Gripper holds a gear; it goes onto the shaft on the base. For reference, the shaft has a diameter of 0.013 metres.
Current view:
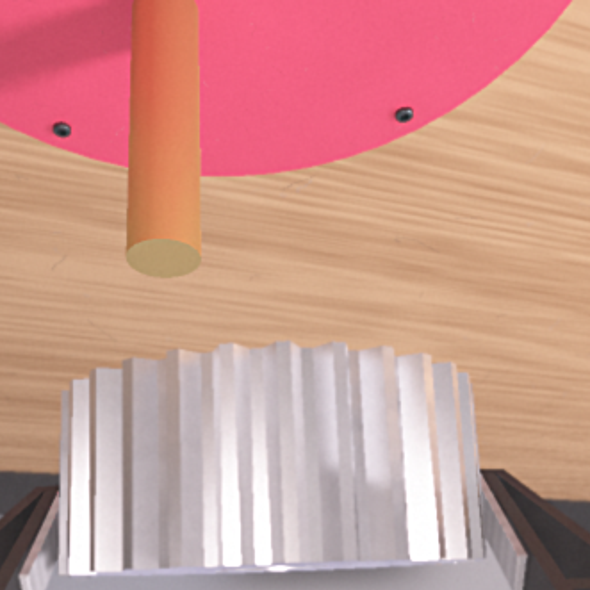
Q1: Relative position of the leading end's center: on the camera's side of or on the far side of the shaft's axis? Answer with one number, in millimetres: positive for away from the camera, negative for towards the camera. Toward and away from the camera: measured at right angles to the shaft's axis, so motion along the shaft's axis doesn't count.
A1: -23

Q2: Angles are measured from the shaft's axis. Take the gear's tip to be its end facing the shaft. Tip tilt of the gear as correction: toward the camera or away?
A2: As correction, the tip should be tilted 7° away from the camera.

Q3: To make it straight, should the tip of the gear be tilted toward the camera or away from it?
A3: The tip should be tilted 7° away from the camera.

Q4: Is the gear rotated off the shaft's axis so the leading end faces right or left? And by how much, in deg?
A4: 0°
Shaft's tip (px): (163, 259)
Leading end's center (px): (266, 401)
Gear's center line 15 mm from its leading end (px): (270, 513)
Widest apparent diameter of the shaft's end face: 75 px
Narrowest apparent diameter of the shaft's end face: 39 px
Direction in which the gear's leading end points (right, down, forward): [-0.04, -0.98, 0.19]
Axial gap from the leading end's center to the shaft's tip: 35 mm
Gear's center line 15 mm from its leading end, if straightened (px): (271, 510)
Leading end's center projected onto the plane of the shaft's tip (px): (258, 179)
